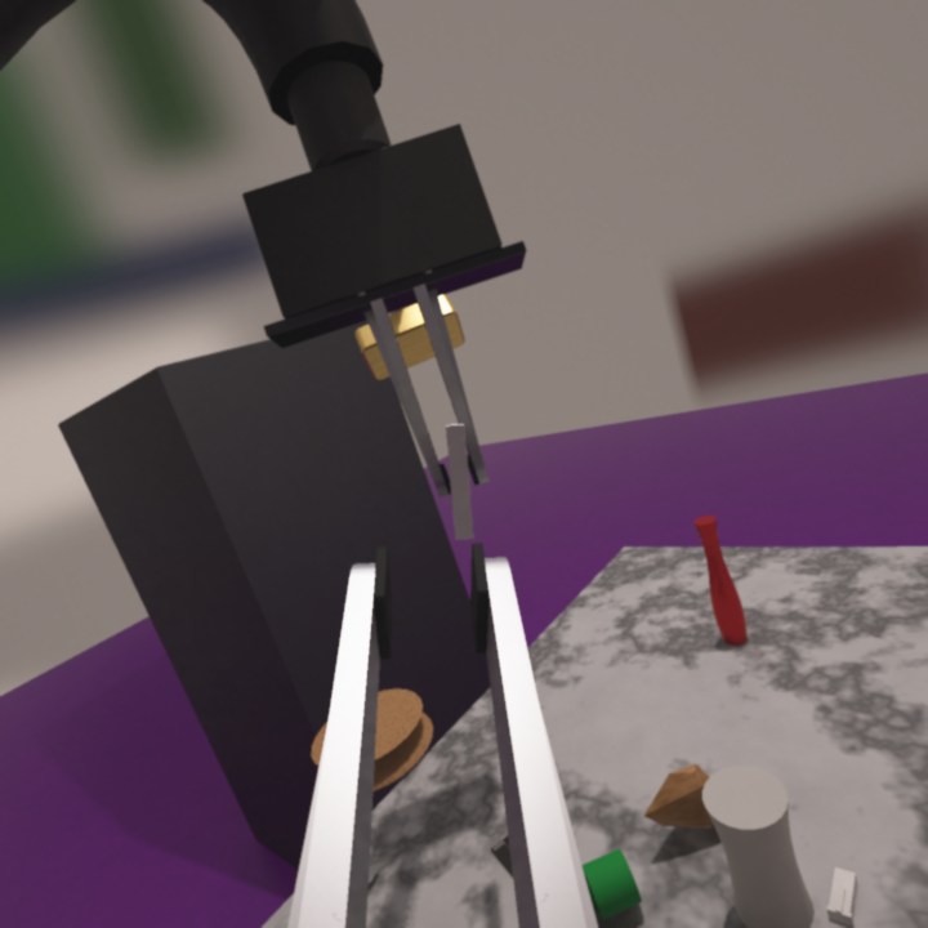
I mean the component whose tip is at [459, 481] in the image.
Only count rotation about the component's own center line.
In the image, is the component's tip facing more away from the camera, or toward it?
Toward
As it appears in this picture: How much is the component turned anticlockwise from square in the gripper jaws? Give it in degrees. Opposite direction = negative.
-14.1
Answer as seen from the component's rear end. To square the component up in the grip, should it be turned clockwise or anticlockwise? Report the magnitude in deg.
Clockwise, 14.1°
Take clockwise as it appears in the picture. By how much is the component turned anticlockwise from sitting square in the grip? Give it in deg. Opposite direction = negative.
-14.1
